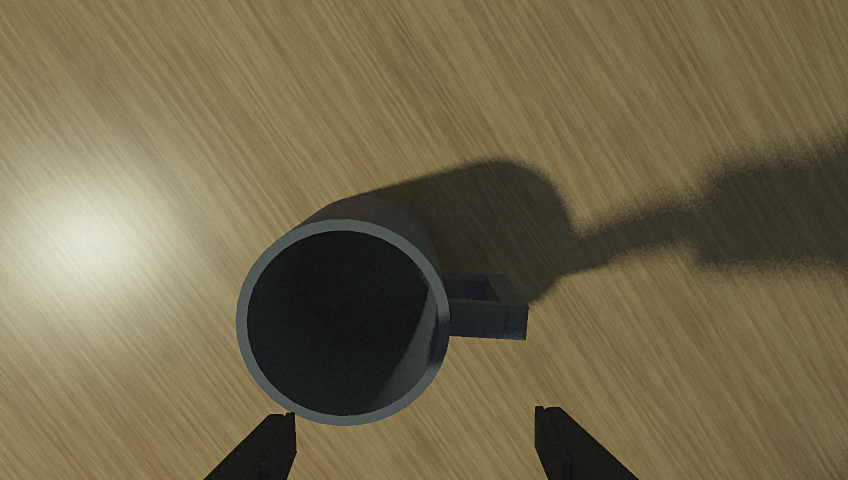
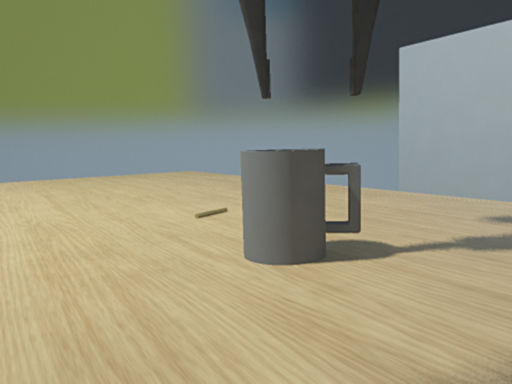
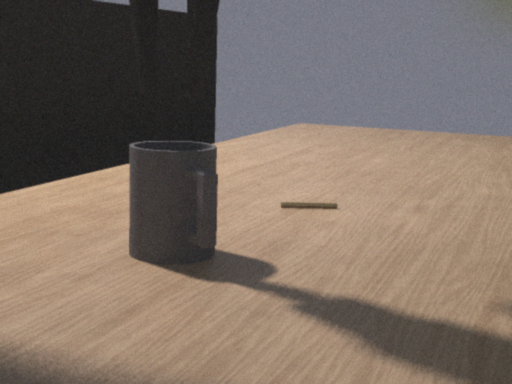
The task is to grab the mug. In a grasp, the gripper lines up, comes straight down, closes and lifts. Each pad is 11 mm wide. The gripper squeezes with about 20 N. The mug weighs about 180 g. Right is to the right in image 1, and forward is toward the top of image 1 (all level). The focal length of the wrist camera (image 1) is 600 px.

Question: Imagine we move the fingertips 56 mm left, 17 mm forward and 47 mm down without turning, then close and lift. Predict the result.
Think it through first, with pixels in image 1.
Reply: Open fingertips: (148, 315) and (336, 311)
Their height above the table: 80 mm
Way in: clear.
The fingers overlap it by 7 mm from their tips.
Width at the pads: 4 mm
Once gripped, the pads press on it about 5° from head-on.
Weight: about 180 g
Center of mass: (373, 290), 38 mm horizontally from the middle of where it's gripped
The pads can hold that.
Answer: It's held firmly, and lifts cleanly.

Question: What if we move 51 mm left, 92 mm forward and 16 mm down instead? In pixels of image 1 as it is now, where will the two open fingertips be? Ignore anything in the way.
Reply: (96, 67) and (335, 64)
